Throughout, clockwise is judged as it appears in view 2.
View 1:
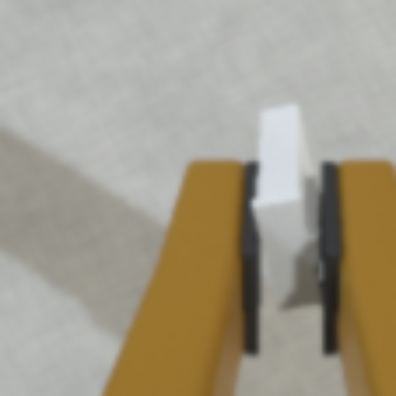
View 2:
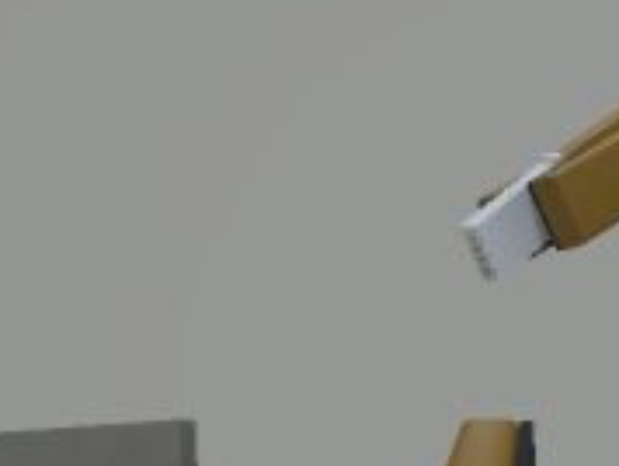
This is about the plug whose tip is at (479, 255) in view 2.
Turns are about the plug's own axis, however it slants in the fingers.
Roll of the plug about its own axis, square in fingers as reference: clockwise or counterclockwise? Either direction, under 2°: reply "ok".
clockwise
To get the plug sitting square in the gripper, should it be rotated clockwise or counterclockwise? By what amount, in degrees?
counterclockwise, 11.7°
